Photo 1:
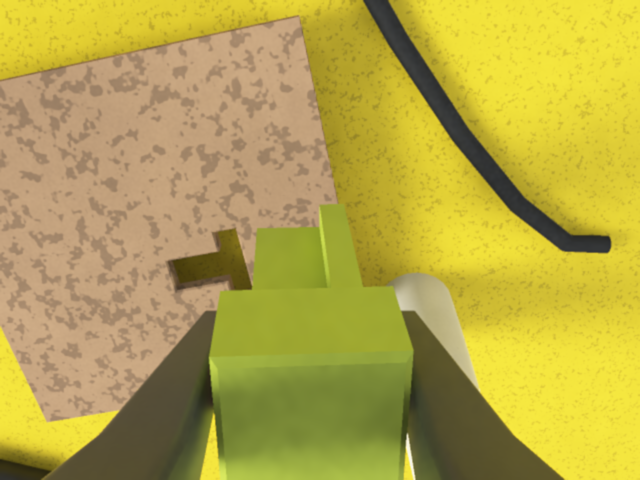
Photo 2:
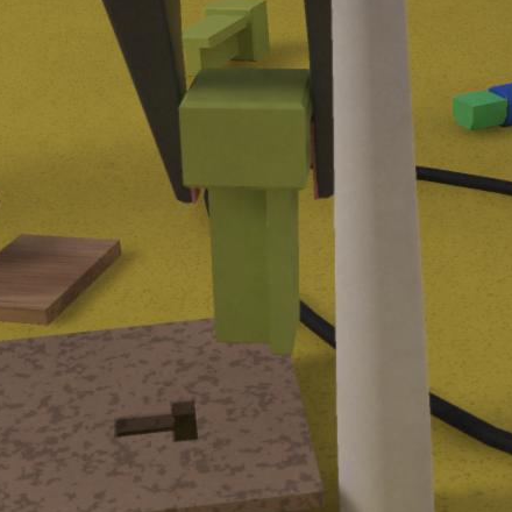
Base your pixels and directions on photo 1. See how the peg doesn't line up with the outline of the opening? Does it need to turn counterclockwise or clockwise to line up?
counterclockwise
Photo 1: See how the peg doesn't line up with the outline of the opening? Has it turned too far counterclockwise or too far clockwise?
clockwise
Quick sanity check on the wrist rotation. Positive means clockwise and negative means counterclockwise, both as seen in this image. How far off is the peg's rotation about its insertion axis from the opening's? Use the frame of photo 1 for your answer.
12°
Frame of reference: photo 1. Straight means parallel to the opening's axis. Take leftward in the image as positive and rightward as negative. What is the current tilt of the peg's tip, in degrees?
3°
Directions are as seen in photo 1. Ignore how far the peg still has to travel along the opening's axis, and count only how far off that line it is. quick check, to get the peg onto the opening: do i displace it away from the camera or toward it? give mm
away from the camera, 18.2 mm
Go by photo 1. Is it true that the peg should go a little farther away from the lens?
Yes
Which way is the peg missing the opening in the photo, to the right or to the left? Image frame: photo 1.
It's missing it to the right.
